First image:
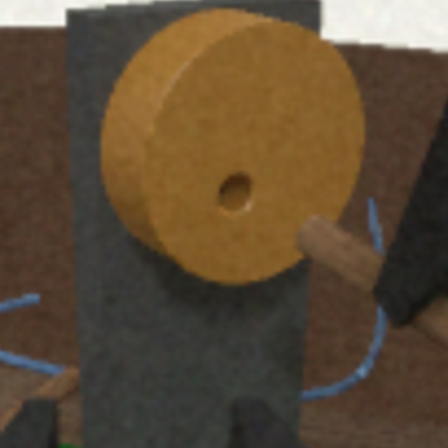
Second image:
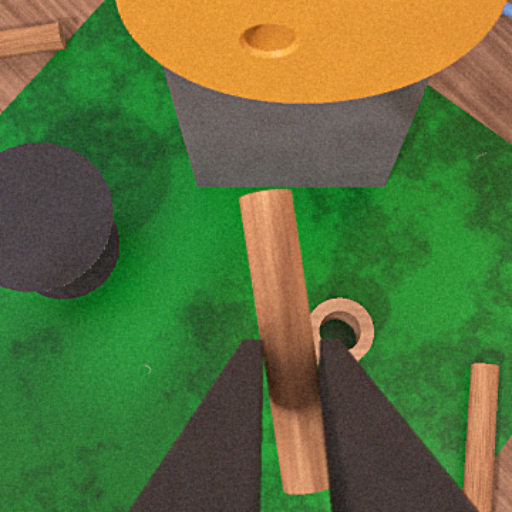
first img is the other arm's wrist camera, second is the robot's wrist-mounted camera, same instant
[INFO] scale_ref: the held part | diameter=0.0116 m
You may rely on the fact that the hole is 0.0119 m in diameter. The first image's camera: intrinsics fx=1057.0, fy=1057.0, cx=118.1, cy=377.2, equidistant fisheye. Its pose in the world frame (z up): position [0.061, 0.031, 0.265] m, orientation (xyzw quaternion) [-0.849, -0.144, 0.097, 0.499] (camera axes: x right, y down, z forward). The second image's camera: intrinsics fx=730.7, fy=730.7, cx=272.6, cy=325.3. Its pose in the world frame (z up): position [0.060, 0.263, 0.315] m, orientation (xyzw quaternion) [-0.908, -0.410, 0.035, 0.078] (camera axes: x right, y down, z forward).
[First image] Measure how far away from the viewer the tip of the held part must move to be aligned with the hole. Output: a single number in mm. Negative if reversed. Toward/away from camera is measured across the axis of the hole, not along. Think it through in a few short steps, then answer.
The first image: tip at x=310, y=233, hole at x=237, y=194
The second image: tip at x=265, y=195, hole at x=269, y=41
Let g be the gap along the axis, d the offset away from the first image's camera, and s the offset downward in the first image
s ≈ 0.5 mm
In the first image it looks 22.7 mm out along the axis: 0.63 g + 0.77 d = 22.7
In the second image it looks -0.9 mm across the axis (right is positive): 0.86 d - 0.51 s = -0.9
Solving: g = 36.9 mm, d = -0.8 mm
Final answer: 0.8
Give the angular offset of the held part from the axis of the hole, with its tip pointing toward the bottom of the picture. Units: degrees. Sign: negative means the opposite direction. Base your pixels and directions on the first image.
-4
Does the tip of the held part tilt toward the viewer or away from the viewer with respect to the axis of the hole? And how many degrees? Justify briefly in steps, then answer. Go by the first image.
If it were straight, the held part would be seen about 44° from end-on
It's seen about 57° from end-on
Its rear end leans 57 - 44 = 13° away from the viewer, so its tip points toward the viewer
Final answer: 13° toward
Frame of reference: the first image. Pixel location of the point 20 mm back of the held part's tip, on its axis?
x=364, y=268
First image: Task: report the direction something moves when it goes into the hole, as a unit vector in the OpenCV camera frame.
[-0.48, -0.42, 0.77]
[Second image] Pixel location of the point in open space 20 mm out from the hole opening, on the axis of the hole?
x=269, y=123
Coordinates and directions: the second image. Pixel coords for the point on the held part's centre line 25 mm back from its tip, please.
x=282, y=307
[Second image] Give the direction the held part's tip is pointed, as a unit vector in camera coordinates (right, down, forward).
[-0.15, -0.99, -0.01]
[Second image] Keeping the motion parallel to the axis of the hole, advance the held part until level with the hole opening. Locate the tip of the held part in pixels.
x=265, y=41
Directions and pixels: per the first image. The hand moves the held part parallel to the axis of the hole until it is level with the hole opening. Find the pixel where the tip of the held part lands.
x=234, y=195
